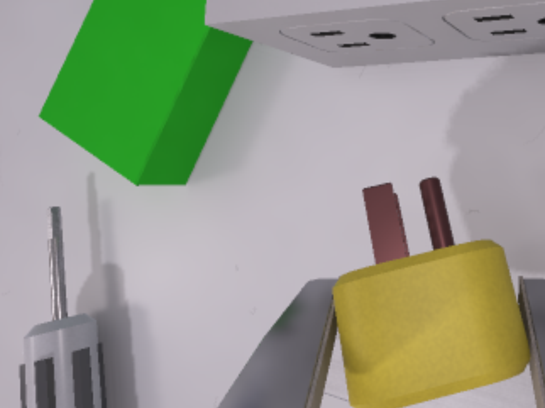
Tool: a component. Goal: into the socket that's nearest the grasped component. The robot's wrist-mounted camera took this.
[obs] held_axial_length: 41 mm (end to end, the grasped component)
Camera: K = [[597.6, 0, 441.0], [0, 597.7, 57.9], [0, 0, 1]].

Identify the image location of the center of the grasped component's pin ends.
(403, 185)
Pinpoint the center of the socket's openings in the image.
(360, 38)
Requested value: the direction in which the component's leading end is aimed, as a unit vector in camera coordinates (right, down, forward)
[-0.23, -0.90, 0.38]
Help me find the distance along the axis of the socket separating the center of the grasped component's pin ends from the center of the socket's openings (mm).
34.0 mm
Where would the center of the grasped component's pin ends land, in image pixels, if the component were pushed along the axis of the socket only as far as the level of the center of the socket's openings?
(404, 36)
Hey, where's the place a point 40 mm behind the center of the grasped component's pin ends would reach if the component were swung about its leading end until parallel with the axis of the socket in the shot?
(400, 380)
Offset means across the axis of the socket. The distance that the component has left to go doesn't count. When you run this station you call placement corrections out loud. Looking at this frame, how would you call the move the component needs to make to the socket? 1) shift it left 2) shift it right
1
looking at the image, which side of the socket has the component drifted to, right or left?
right
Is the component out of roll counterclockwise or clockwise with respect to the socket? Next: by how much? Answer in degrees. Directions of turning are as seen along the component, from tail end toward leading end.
clockwise, 20 degrees
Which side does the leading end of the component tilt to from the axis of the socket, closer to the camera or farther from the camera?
farther
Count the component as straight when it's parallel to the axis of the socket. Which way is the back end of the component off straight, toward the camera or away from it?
Toward the camera, by 13°.
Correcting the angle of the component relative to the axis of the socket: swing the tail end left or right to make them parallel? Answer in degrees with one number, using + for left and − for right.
12
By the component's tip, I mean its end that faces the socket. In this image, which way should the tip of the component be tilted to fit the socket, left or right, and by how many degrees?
Right, 12 degrees
